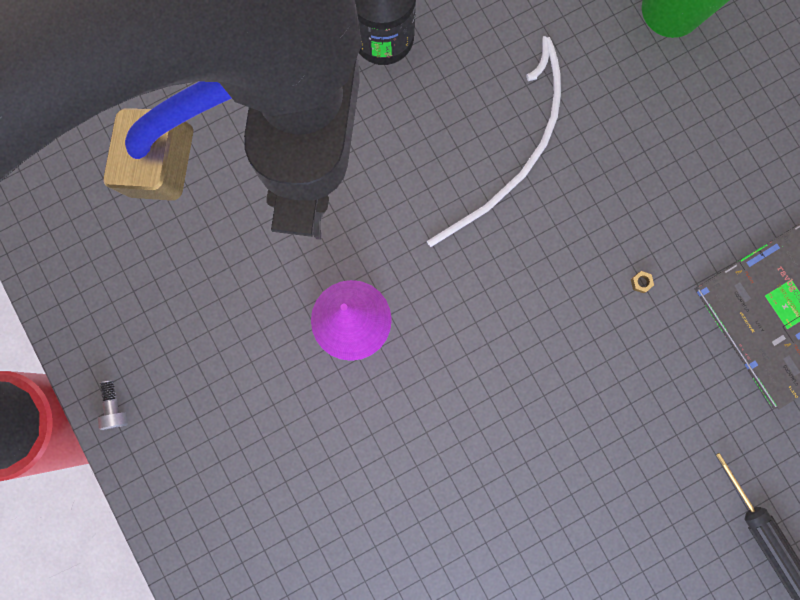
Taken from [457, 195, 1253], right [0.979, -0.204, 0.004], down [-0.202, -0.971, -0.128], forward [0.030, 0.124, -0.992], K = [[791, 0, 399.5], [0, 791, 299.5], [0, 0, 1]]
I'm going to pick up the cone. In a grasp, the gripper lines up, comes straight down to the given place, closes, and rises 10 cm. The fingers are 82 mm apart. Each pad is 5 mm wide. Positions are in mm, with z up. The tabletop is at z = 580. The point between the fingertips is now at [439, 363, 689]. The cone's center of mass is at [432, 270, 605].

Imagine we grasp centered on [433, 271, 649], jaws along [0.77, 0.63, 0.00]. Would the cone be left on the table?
No
